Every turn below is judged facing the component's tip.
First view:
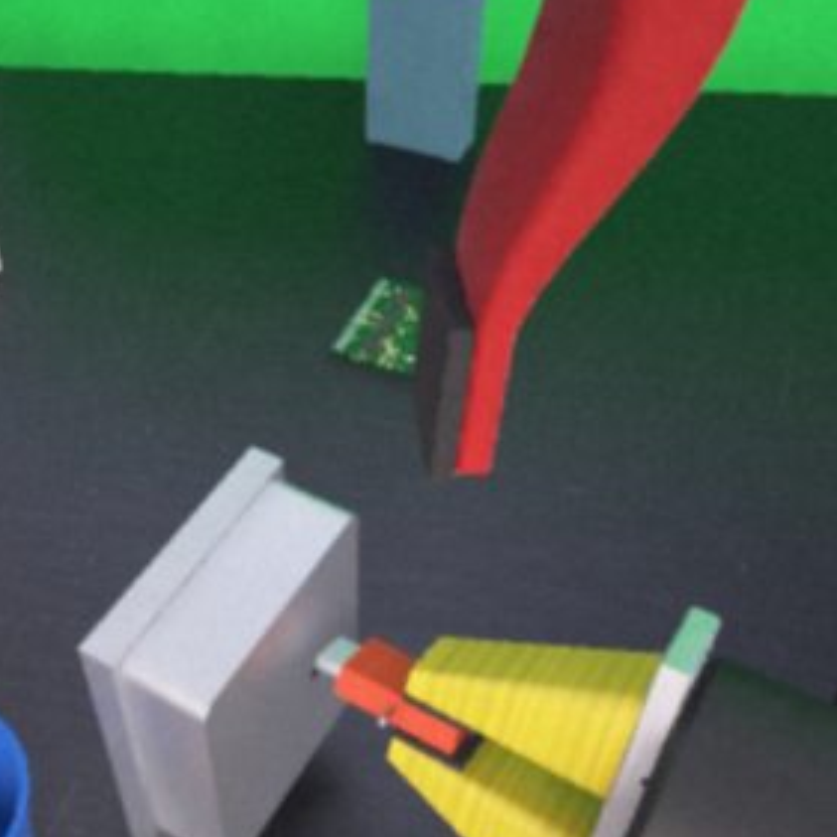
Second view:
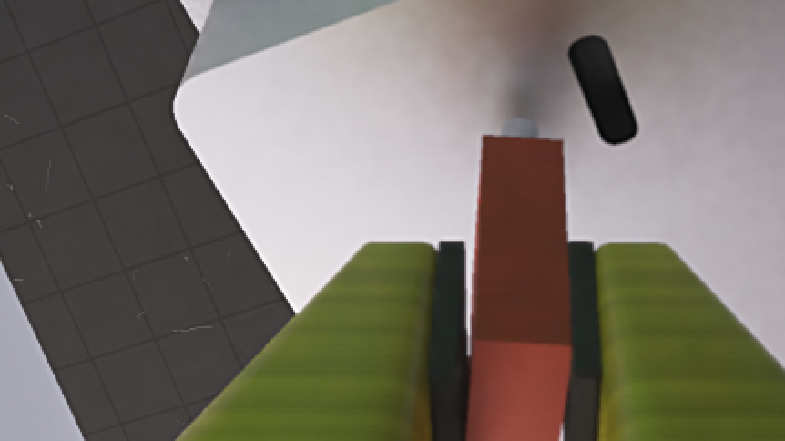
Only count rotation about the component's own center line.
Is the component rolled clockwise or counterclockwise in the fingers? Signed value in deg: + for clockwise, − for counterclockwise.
-4
